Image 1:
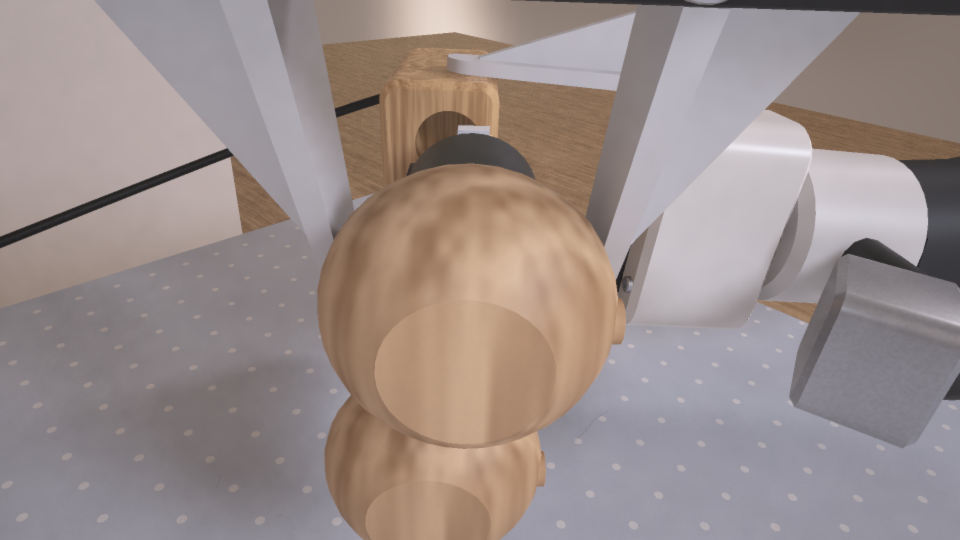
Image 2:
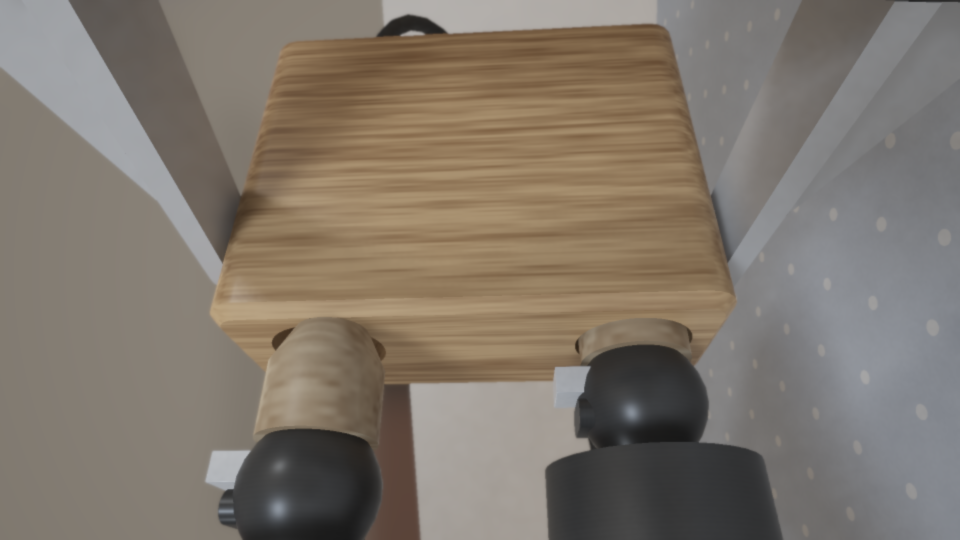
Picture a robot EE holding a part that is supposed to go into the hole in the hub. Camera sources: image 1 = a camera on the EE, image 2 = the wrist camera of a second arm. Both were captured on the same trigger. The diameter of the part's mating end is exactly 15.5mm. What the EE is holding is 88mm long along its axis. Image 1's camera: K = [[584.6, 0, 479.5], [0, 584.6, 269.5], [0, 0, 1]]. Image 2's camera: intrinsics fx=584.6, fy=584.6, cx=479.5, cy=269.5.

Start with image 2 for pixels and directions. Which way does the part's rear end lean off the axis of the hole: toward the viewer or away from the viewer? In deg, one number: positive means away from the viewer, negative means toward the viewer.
0
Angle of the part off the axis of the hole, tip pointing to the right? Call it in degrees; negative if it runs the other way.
0
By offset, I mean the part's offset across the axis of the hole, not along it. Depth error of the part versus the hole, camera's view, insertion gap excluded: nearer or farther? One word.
nearer
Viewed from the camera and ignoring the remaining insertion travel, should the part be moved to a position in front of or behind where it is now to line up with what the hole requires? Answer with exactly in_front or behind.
behind
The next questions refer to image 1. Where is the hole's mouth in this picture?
(448, 144)
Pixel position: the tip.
(473, 154)
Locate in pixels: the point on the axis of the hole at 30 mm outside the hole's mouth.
(442, 187)
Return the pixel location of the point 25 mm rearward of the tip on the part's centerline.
(472, 189)
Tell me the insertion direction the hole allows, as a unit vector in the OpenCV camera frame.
[0.00, -0.48, 0.88]
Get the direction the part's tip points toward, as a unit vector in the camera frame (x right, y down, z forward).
[0.00, -0.48, 0.88]
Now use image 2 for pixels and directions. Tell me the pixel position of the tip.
(332, 332)
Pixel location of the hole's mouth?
(329, 349)
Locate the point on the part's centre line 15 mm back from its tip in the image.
(317, 440)
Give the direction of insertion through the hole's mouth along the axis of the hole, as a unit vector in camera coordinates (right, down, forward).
[0.00, -0.86, 0.51]
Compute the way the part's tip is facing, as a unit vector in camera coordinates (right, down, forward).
[0.00, -0.86, 0.51]
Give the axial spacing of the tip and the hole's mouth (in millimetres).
0.2 mm
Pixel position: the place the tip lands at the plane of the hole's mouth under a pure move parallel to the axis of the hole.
(333, 331)
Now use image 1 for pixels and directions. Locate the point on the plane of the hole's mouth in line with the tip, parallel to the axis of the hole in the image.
(473, 154)
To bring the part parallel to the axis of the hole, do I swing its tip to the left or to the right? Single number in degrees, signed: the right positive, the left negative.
0
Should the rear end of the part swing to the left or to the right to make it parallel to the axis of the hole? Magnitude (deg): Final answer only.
0 deg
